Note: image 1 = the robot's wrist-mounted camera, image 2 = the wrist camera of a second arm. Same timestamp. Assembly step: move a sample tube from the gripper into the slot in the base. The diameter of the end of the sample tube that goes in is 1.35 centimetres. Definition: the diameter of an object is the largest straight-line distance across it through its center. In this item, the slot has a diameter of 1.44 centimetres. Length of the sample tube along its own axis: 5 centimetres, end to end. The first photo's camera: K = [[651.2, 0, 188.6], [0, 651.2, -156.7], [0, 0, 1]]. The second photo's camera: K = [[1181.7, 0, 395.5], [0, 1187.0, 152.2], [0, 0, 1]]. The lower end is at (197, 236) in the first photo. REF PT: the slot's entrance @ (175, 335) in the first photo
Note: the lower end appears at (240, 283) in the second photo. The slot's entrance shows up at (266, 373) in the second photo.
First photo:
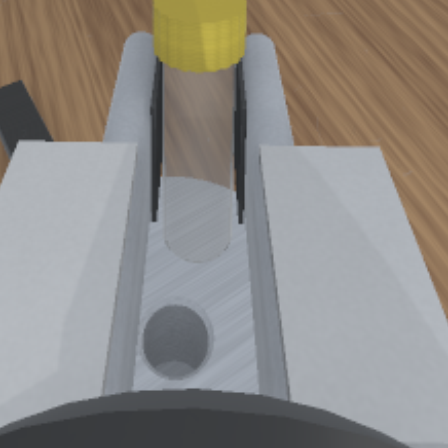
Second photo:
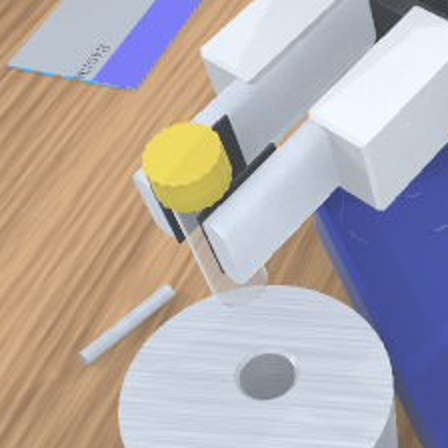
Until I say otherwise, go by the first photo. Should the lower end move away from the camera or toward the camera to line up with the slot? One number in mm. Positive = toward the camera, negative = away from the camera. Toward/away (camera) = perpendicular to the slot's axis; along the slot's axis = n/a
-0.1

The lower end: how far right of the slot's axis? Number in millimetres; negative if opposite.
3.6

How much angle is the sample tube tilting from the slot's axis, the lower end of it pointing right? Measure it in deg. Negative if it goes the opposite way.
2

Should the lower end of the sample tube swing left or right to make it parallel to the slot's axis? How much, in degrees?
2° left

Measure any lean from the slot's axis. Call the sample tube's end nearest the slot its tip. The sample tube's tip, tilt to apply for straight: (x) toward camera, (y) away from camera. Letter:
y

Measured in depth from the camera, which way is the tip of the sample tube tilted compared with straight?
Toward the camera
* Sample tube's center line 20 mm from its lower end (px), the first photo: (198, 148)
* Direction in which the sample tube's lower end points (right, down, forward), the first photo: [-0.01, 0.97, 0.23]
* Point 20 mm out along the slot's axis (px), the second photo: (257, 323)
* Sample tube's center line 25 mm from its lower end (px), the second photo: (213, 224)
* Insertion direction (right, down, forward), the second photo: [0.04, 0.73, 0.68]
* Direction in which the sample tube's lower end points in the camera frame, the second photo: [0.14, 0.61, 0.78]
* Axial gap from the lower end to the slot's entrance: 31.9 mm
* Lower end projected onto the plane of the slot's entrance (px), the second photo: (257, 365)
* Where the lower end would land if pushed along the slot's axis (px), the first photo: (192, 337)

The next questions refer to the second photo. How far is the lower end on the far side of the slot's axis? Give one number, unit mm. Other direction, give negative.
3.0

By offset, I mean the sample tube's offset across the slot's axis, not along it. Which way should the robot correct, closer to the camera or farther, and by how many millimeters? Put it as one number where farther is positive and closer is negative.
-3.0 mm
